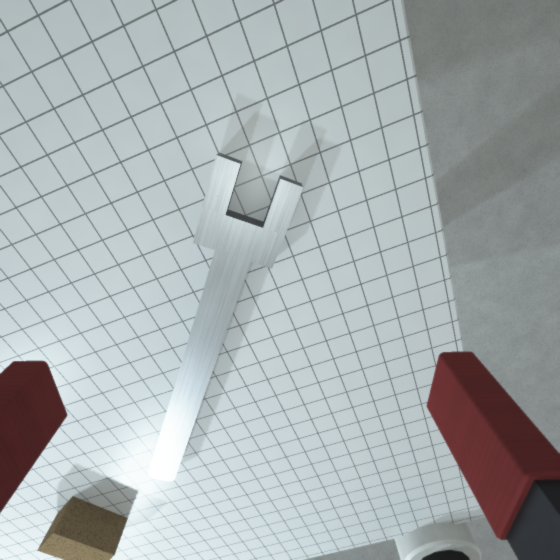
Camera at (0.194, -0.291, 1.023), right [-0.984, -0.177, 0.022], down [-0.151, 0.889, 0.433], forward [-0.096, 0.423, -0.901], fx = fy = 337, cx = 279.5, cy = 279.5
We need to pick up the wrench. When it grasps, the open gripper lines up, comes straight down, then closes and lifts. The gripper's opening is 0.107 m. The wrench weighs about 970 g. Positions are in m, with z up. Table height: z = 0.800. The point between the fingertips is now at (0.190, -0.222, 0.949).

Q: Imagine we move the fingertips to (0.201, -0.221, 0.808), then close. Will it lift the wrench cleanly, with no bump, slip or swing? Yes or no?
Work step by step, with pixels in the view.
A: Open fingertips: (164, 233) and (325, 231)
Their height above the table: 0.008 m
Way in: clear.
The fingers overlap it by 0.007 m from their tips.
Width at the pads: 0.063 m
Once gripped, the pads press on it about 10° from head-on.
Weight: about 970 g
Center of mass: (205, 341), 0.093 m horizontally from the middle of where it's gripped
That's more twist than the pads can resist.
Answer: No
